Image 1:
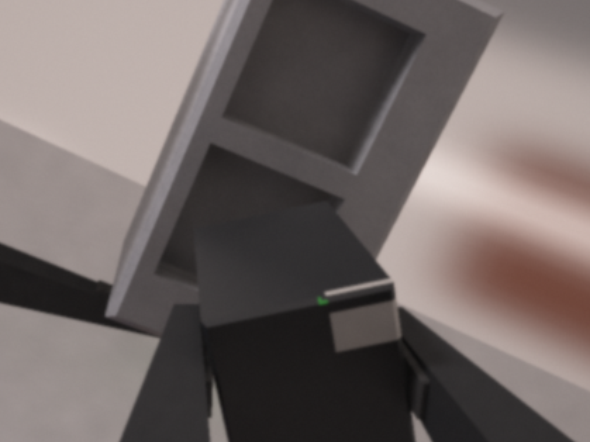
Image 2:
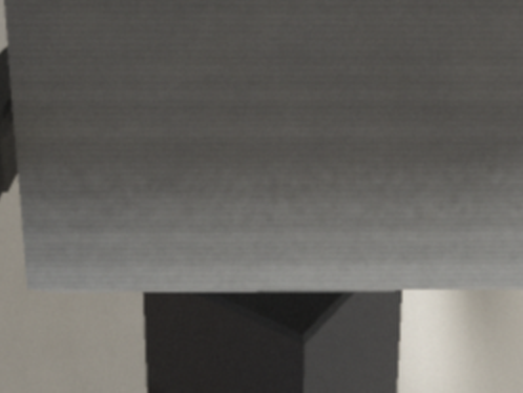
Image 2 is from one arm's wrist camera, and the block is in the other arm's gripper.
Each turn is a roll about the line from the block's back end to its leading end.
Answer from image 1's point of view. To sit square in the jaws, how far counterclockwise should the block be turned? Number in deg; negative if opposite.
-13
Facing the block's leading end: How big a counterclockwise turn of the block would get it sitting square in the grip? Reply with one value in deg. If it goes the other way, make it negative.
13
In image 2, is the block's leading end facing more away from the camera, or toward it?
toward
